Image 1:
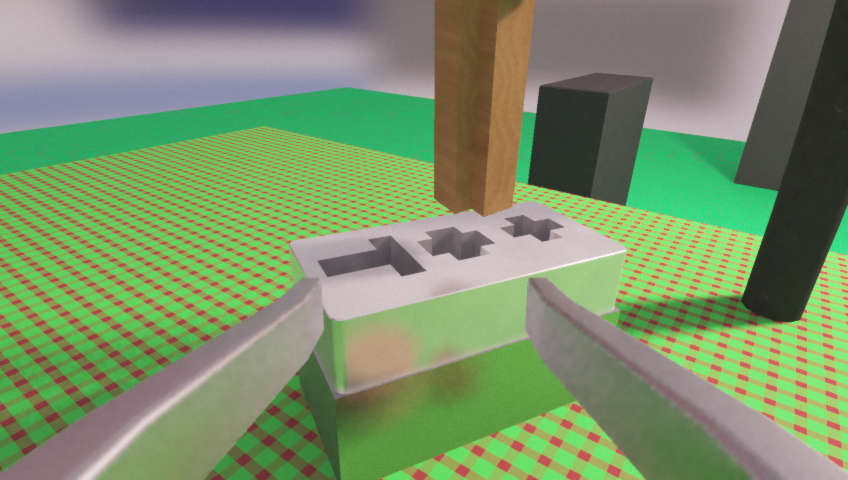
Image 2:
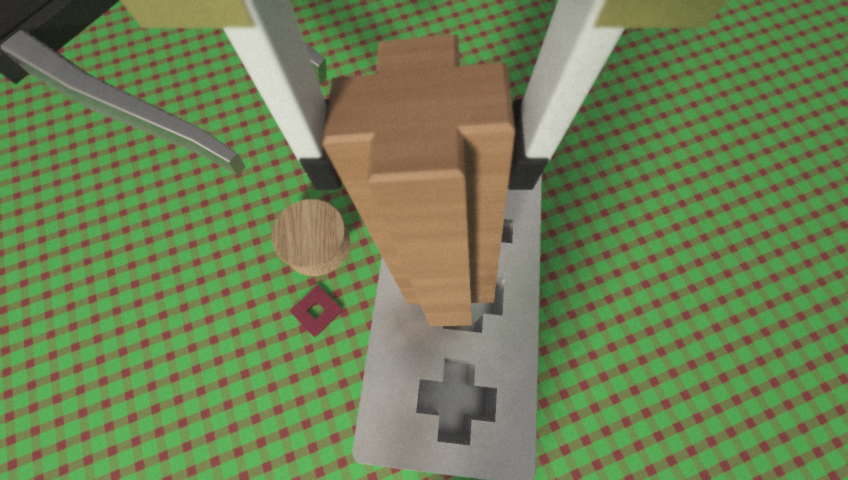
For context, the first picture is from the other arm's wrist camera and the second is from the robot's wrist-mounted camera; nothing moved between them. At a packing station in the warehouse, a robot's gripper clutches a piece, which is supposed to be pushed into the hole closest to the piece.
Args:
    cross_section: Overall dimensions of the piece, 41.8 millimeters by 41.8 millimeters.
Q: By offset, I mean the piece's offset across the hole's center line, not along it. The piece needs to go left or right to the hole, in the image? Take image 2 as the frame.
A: Right
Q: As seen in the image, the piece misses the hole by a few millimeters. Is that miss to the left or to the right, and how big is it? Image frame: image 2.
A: To the left, 10.9 mm
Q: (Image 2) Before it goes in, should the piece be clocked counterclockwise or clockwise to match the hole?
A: clockwise
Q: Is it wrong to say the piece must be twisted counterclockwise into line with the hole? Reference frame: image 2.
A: Yes
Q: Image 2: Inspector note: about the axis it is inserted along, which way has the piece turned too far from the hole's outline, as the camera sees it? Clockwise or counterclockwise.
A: counterclockwise
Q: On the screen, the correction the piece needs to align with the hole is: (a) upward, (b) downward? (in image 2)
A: (a) upward
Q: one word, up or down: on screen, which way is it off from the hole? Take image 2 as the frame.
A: down
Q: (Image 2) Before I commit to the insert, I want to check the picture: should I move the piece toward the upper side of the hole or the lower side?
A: Move it toward the upper side in the picture.
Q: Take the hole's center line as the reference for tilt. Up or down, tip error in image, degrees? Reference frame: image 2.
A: Down 7°
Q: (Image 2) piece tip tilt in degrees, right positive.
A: 7
